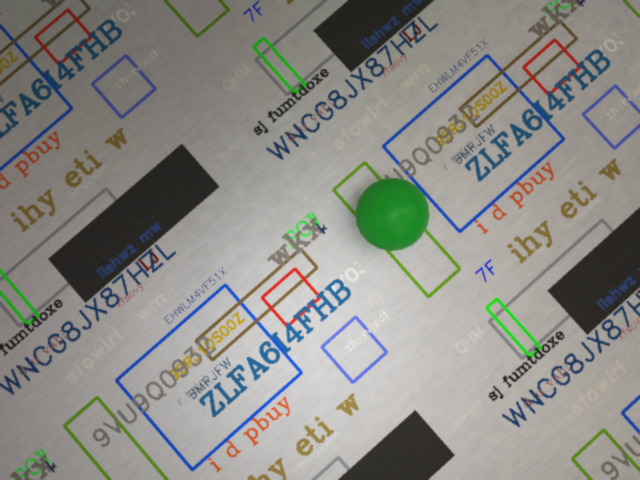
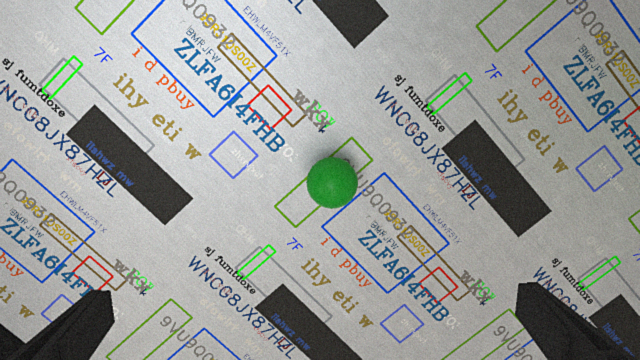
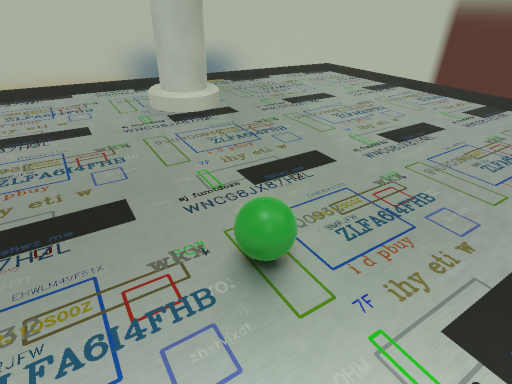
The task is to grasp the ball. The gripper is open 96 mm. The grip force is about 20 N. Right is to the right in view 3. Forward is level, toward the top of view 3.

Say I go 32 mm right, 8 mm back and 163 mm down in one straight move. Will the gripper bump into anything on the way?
No
